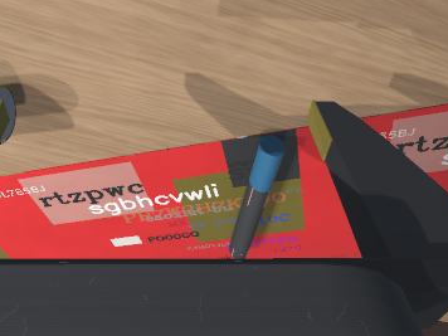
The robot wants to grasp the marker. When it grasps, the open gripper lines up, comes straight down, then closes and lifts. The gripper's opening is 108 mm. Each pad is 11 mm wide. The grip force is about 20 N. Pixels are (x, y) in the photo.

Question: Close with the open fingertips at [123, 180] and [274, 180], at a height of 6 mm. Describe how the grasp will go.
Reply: It's held firmly, and lifts cleanly.
